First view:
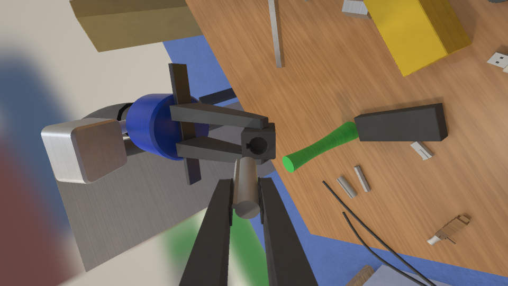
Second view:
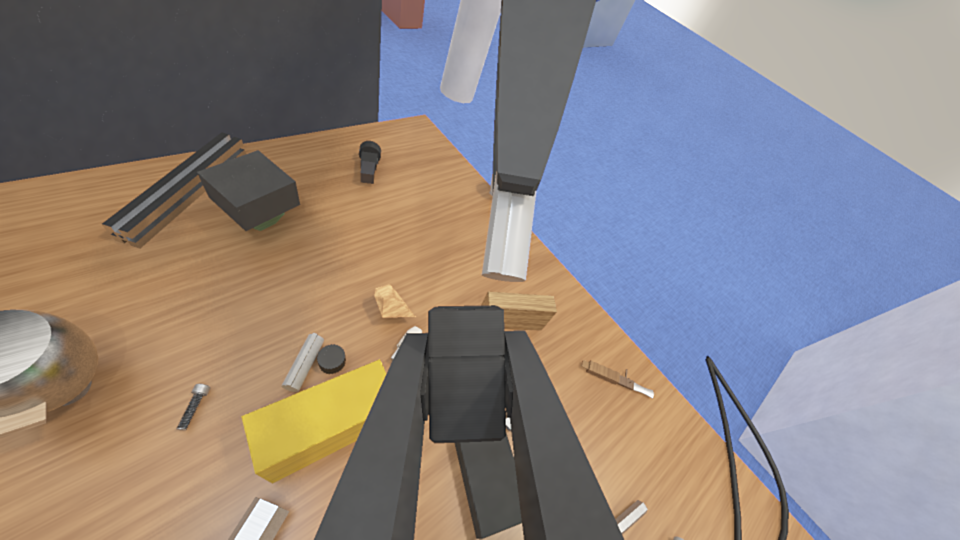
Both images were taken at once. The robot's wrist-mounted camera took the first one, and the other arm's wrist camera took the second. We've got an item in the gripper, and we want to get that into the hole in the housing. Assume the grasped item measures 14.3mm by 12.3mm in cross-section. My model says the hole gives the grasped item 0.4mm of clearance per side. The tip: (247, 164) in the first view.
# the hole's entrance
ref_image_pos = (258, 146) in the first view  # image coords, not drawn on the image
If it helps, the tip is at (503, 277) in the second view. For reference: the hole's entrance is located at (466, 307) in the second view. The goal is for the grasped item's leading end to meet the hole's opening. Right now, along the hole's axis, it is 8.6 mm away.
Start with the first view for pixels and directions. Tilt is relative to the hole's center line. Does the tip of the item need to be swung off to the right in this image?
Yes.

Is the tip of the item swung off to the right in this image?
No.

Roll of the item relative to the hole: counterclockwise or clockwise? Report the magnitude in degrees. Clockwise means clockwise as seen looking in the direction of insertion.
26° clockwise

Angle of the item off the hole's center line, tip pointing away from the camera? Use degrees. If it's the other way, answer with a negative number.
-7

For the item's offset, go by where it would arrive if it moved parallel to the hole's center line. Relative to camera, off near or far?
Far

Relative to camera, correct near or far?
Near

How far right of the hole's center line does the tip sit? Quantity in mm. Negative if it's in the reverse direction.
-4

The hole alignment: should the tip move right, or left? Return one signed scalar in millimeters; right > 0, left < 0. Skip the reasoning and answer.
4
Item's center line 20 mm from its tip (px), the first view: (247, 182)
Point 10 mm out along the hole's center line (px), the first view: (257, 150)
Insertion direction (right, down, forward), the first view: [0.07, -0.30, 0.95]
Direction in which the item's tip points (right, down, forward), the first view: [-0.05, -0.44, 0.90]
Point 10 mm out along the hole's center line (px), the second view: (465, 274)
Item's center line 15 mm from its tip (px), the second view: (510, 226)
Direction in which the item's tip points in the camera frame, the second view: [-0.14, 0.98, -0.16]
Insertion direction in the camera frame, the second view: [0.02, 1.00, -0.04]
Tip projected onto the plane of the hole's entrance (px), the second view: (504, 308)
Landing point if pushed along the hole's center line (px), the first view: (248, 159)

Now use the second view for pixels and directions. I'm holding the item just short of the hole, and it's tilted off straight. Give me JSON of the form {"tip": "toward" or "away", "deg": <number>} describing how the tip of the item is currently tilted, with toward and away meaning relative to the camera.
{"tip": "toward", "deg": 7}

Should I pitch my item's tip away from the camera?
Yes.

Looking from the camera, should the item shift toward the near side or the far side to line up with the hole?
Far side
